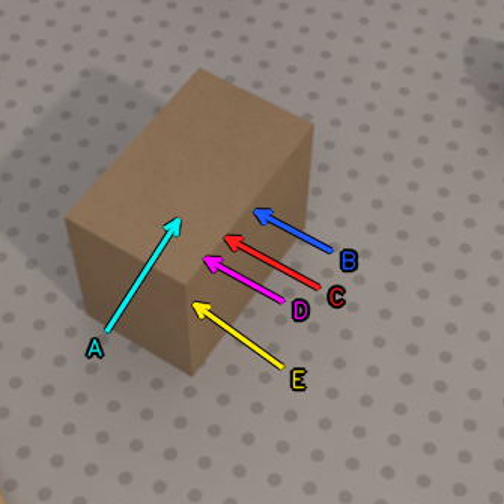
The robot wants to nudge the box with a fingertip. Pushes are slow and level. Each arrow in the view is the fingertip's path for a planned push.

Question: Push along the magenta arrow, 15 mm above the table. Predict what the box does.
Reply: It slides along with almost no turn.
